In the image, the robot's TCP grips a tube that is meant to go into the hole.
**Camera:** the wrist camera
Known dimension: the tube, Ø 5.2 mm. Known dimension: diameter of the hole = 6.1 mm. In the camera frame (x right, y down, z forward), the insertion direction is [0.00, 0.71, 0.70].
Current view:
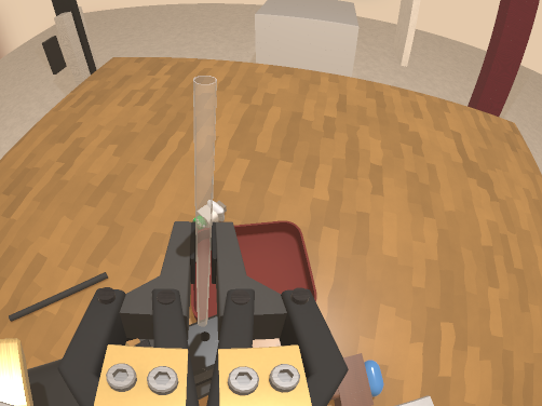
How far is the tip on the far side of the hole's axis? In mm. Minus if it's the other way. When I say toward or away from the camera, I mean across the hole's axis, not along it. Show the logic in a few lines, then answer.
Tip at [202, 322], hole at [204, 336]
Gap along the axis ≈ 16.2 mm
Pushed straight in, it lands at [202, 332]
Its miss has a component of 3.9 px farther from the camera
Scale that way ≈ 1.6 px/mm
Offset = 3.9 / 1.6 = 2.4 mm
So: 2.4
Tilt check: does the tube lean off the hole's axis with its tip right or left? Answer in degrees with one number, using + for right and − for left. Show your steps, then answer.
Tip at [202, 322]
50 mm back along its center line: [203, 274]
If it were straight, that would be at [202, 274]
The difference has a component of 0.4 px right
At about 2.54 px/mm, that's 0.4 / 2.54 = 0.2 mm
Its tail end leans asin(0.2 / 50) = 0° that way
So: 0
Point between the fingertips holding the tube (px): [203, 234]
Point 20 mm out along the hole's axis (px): [205, 323]
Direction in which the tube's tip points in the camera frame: [0.00, 0.71, 0.70]
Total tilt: 0°
